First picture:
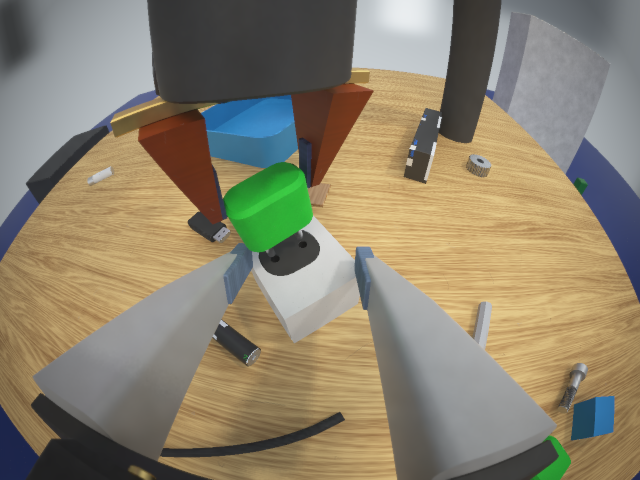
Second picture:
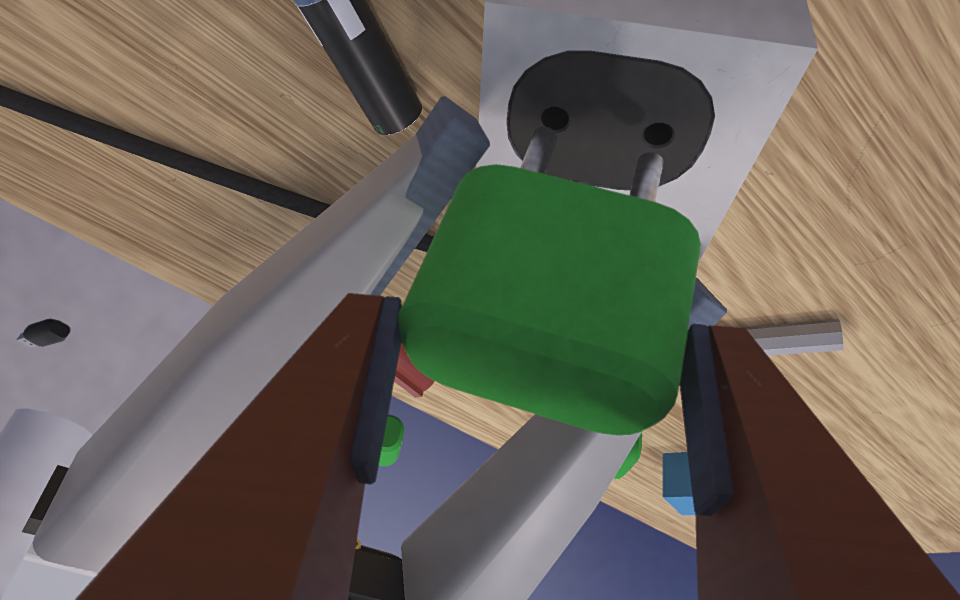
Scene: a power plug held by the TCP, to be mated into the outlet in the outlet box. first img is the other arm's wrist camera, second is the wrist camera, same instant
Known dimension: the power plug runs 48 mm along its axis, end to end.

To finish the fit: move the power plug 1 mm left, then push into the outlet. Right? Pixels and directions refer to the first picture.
Not yet. That move goes the wrong way. Tilt the power plug's back end 6.8 deg right and 4.2 deg farther from the camera, pivoting on its tip. Move the power plug 1 mm right. Then push it straight in.

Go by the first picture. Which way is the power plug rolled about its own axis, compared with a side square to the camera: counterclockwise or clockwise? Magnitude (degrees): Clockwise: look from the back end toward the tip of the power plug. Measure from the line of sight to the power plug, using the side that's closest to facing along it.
11.0 deg counterclockwise
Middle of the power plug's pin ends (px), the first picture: (285, 245)
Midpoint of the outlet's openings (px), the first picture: (289, 251)
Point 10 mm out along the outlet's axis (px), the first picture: (287, 240)
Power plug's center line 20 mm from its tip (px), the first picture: (277, 224)
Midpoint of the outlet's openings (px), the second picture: (606, 127)
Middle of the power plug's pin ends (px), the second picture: (598, 147)
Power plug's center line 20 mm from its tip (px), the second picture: (572, 230)
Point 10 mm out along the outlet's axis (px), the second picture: (602, 165)
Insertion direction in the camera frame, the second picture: [0.17, -0.82, 0.55]
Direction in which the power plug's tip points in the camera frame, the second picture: [0.30, -0.80, 0.52]
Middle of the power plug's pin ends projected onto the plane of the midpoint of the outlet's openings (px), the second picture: (600, 125)
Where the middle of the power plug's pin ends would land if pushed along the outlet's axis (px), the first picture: (287, 251)

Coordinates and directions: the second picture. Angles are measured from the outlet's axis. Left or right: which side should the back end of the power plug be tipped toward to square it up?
Right

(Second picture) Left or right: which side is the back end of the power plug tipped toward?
Left
